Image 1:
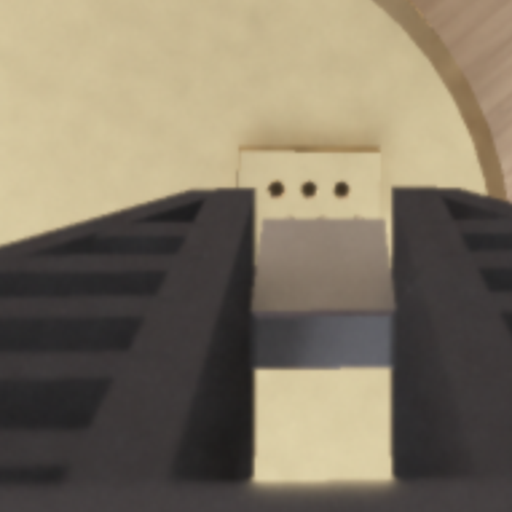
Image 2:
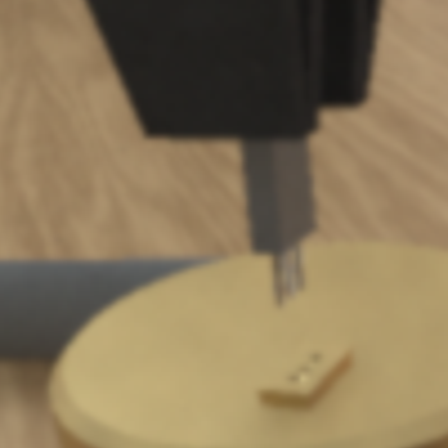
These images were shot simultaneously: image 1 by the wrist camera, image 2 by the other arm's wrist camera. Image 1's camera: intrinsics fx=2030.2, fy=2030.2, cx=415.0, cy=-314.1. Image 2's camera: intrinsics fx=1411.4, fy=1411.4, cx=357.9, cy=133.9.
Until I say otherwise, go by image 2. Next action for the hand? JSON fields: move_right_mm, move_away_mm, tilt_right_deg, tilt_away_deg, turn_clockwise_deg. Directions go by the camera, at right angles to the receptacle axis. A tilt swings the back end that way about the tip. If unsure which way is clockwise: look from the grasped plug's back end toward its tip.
{"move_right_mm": 0.6, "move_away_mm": 0.3, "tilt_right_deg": -1, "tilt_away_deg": -3, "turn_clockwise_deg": 2}
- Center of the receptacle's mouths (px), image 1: x=309, y=190
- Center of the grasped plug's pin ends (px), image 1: x=323, y=221
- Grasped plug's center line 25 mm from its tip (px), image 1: x=323, y=326
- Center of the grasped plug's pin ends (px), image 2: x=290, y=296
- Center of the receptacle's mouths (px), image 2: x=305, y=367
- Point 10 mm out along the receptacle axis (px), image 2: x=294, y=280
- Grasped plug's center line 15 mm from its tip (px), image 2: x=276, y=157
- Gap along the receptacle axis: 8.4 mm
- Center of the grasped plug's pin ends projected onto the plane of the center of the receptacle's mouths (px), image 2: x=300, y=369
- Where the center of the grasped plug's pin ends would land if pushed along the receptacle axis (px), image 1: x=316, y=194
